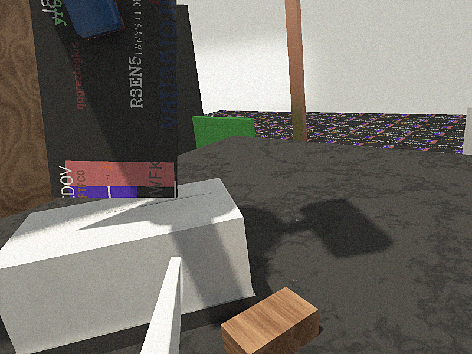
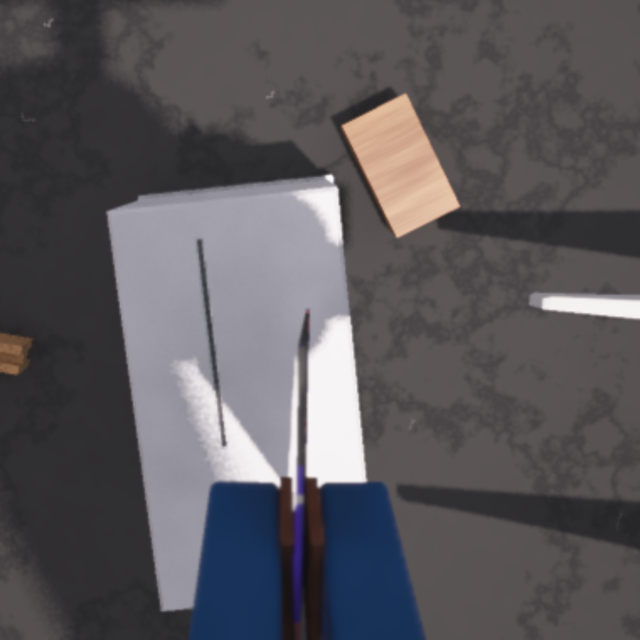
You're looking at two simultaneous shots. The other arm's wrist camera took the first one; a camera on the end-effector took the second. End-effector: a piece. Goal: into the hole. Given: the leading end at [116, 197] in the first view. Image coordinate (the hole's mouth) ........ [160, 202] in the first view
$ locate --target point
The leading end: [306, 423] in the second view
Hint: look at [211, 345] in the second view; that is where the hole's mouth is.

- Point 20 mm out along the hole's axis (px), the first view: [152, 166]
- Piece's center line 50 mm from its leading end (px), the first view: [109, 81]
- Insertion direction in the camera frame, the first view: [0.11, 0.94, 0.33]
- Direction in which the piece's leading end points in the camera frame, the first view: [-0.05, 0.96, 0.28]
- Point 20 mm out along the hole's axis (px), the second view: [201, 368]
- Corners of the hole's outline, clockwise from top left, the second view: [196, 244], [201, 243], [226, 443], [221, 443]
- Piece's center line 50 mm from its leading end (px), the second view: [302, 486]
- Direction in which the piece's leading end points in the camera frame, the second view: [0.04, 0.05, 1.00]
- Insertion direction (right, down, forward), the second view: [0.01, -0.12, 0.99]
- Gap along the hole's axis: 15 mm
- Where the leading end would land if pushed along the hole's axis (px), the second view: [305, 402]
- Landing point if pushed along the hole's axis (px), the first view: [123, 226]
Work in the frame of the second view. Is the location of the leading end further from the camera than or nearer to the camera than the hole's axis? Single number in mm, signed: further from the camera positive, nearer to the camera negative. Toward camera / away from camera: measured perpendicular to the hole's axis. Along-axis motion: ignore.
+11
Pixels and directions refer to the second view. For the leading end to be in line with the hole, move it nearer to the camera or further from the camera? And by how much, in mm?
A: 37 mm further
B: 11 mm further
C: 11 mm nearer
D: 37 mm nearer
C
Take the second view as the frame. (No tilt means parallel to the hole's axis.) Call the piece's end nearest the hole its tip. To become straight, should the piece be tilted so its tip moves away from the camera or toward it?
It should be tilted so its tip moves toward the camera.
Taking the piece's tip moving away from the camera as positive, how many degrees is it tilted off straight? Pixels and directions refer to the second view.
9°
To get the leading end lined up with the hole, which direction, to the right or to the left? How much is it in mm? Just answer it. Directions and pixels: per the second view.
Left, 26 mm
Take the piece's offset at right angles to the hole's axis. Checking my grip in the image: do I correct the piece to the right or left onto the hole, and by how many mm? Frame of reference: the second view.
Left, 26 mm
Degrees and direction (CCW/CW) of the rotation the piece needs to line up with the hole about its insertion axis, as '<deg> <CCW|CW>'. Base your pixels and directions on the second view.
7 CCW
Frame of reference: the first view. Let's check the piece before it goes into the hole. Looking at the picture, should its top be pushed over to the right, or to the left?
Left
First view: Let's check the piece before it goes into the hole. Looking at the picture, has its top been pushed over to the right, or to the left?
Right
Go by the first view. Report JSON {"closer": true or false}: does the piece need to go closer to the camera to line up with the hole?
{"closer": false}
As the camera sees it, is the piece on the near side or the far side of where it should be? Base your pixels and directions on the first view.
the near side
